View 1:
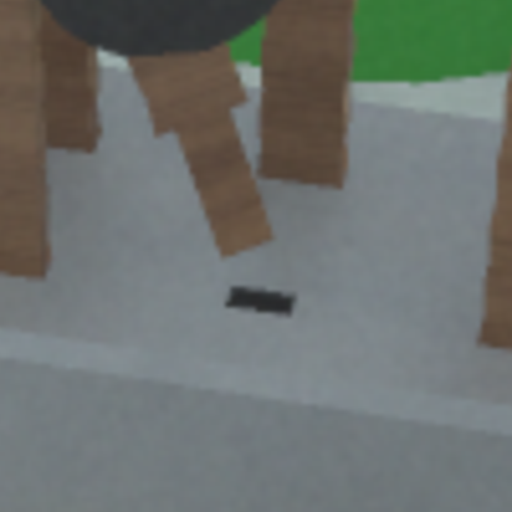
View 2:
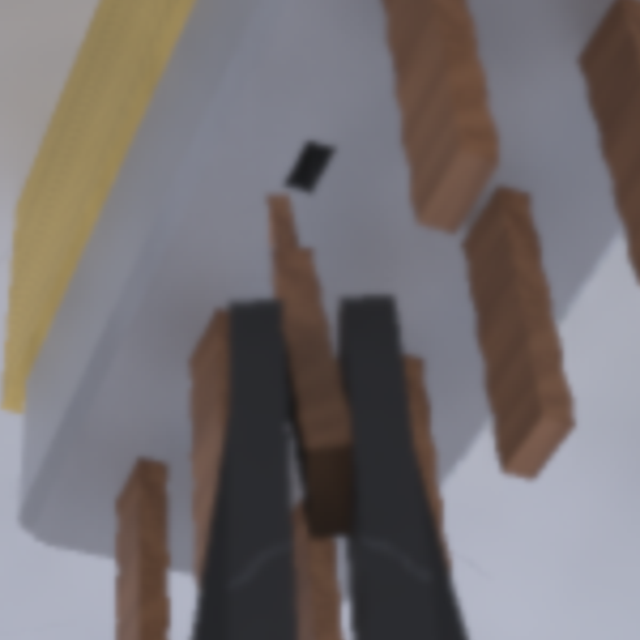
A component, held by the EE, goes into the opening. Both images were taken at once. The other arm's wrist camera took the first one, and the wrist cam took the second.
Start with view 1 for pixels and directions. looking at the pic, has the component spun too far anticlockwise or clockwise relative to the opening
anticlockwise
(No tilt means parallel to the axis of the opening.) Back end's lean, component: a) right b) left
b
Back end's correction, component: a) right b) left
a
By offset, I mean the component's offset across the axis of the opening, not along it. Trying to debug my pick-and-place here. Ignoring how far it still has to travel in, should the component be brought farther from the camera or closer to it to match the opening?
Farther
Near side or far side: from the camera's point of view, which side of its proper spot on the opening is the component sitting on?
Near side
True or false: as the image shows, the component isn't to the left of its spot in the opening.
False
